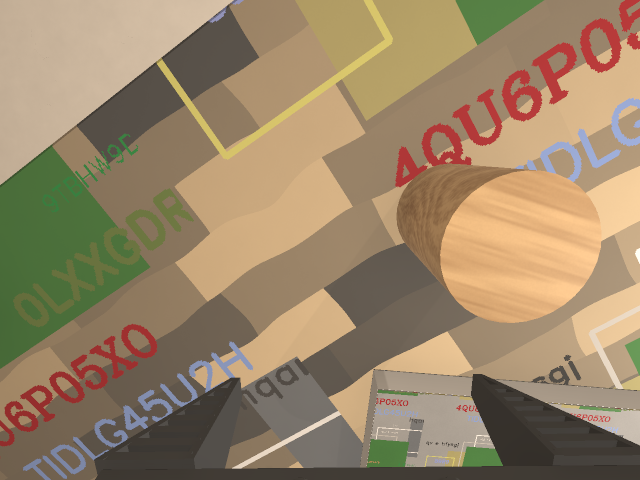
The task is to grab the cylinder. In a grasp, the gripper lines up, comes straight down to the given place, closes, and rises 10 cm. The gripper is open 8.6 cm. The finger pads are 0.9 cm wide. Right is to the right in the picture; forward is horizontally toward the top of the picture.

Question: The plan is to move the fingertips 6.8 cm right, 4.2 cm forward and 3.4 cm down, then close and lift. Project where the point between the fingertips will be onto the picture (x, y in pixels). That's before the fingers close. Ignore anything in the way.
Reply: [507, 252]

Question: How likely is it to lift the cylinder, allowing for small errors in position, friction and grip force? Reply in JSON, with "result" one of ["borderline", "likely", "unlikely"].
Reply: {"result": "likely"}

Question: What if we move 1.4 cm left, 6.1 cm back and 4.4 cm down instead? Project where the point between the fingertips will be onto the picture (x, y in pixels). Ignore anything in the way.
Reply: [319, 429]

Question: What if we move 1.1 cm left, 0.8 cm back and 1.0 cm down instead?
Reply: [326, 387]
